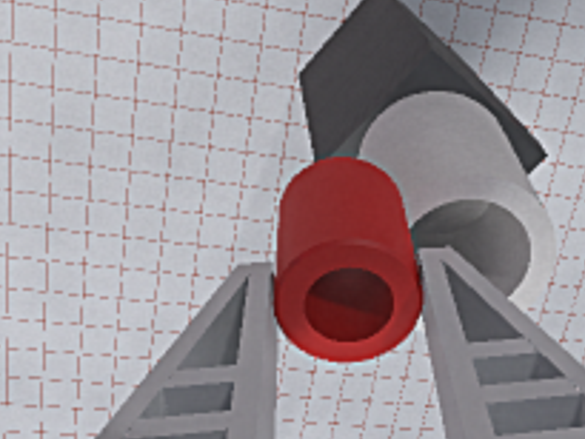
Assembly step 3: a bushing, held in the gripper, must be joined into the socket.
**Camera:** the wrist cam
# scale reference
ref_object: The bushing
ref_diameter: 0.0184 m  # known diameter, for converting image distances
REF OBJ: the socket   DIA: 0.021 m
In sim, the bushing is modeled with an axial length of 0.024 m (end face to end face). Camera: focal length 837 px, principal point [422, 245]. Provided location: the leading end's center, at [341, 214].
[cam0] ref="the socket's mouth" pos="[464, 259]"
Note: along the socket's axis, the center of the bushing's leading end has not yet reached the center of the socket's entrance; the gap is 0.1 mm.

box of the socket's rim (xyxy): [397, 199, 530, 315]
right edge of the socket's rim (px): [530, 245]
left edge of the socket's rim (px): [398, 273]
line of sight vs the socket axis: 32°
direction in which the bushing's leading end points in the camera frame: [-0.12, -0.50, 0.86]
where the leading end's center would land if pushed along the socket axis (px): [341, 213]
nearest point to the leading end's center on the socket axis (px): [464, 260]

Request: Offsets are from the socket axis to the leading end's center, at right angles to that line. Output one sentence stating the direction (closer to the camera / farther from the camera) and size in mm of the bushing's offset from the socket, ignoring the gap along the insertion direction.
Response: The bushing is 12.2 mm closer to the camera.

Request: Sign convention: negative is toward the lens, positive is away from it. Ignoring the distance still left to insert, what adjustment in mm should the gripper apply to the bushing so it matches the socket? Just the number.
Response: 12.2

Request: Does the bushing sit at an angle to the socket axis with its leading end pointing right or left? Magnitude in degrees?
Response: 0°

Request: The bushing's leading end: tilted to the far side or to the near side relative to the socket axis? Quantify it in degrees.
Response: 0°
